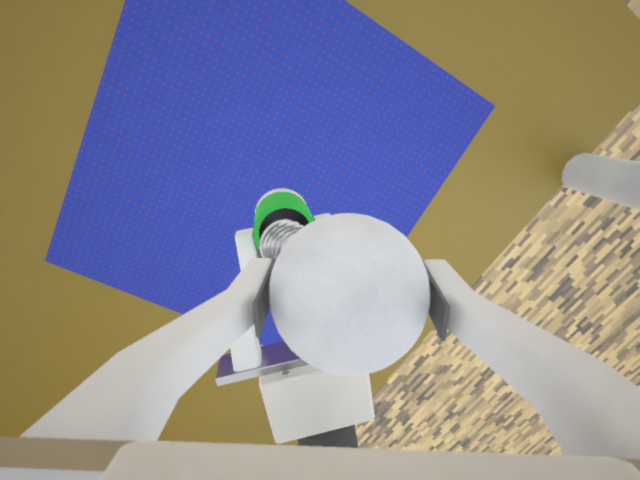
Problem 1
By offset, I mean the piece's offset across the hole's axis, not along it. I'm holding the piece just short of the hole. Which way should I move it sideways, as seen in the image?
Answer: Right.
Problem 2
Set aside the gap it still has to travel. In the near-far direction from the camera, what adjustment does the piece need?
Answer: Move it nearer the camera.
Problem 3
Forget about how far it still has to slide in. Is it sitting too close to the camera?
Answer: No
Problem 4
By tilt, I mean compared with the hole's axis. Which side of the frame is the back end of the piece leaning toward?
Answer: Right
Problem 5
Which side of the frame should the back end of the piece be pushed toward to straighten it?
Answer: Left
